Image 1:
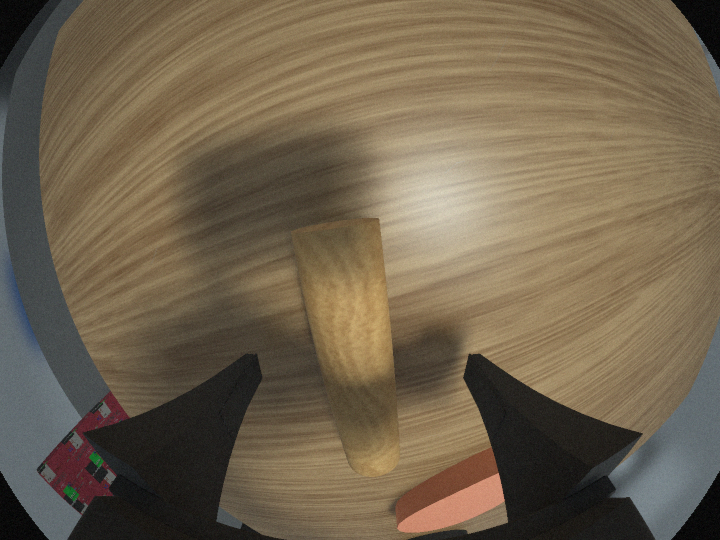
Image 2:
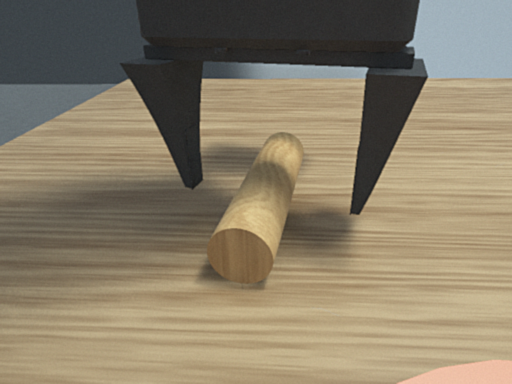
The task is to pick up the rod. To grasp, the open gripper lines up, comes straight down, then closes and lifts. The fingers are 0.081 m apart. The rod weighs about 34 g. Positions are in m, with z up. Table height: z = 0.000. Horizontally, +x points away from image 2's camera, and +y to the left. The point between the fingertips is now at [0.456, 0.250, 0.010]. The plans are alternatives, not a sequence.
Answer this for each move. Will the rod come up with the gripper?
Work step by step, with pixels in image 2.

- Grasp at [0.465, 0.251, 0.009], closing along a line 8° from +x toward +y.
Open fingertips: [256, 160] and [283, 232]
Their height above the table: 0.009 m
Way in: a finger hits the rod at [270, 206].
Answer: No.

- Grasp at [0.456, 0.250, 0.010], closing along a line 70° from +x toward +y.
Open fingertips: [198, 185] and [351, 208]
Their height above the table: 0.010 m
Way in: clear.
The fingers overlap it by 0.016 m from their tips.
Width at the pads: 0.027 m
Once gripped, the pads press on it about 5° from head-on.
Weight: about 34 g
Center of mass: [266, 191], 0.001 m horizontally from the middle of where it's gripped
The pads can hold that.
Answer: Yes.

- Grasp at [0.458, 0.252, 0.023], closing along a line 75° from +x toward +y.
Open fingertips: [190, 164] and [350, 180]
Their height above the table: 0.023 m
Way in: clear.
The fingers overlap it by 0.003 m from their tips.
They meet a corner or a slope.
That's too steep for friction to hold.
Answer: No.

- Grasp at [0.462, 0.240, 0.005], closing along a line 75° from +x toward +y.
Open fingertips: [215, 190] and [367, 208]
Their height above the table: 0.005 m
Way in: clear.
The fingers overlap it by 0.021 m from their tips.
Width at the pads: 0.025 m
Once gripped, the pads press on it head-on.
Weight: about 34 g
Center of mass: [266, 191], 0.008 m horizontally from the middle of where it's gripped
The pads can hold that.
Answer: Yes.

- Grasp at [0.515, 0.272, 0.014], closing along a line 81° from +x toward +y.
Open fingertips: [172, 145] and [295, 151]
Their height above the table: 0.014 m
Way in: a finger hits the rod at [296, 137].
Answer: No.

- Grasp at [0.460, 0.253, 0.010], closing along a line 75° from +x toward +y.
Open fingertips: [191, 185] and [344, 202]
Their height above the table: 0.010 m
Way in: clear.
The fingers overlap it by 0.016 m from their tips.
Width at the pads: 0.025 m
Once gripped, the pads press on it head-on.
Weight: about 34 g
Center of mass: [266, 191], 0.003 m horizontally from the middle of where it's gripped
The pads can hold that.
Answer: Yes.
